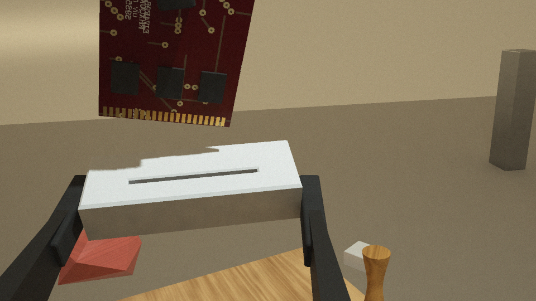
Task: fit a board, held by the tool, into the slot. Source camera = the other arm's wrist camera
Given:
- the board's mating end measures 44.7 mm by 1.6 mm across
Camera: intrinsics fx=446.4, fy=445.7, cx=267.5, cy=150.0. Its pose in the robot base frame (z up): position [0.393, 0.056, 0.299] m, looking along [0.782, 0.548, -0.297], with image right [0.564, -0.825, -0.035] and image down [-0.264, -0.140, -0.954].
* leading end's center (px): (166, 120)
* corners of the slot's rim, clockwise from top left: (128, 179), (256, 167), (257, 171), (127, 183)
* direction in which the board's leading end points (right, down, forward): [-0.21, 0.81, 0.54]
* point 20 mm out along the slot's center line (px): (188, 128)
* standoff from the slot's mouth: 15.7 mm
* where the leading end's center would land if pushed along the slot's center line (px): (171, 156)
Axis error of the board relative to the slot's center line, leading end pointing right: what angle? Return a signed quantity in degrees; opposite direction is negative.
-12
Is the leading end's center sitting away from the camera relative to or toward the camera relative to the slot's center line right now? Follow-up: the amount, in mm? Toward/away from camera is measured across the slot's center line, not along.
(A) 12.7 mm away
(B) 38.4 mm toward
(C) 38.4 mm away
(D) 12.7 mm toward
A
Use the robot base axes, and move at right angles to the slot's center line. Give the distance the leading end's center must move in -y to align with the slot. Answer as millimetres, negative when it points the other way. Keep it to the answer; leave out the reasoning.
13.5
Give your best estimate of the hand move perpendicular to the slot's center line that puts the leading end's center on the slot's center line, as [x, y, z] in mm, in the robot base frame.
[-3.0, -13.5, -4.1]
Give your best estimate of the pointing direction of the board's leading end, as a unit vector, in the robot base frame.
[0.09, 0.36, -0.93]
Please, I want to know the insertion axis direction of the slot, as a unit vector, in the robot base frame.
[0.26, 0.23, -0.94]
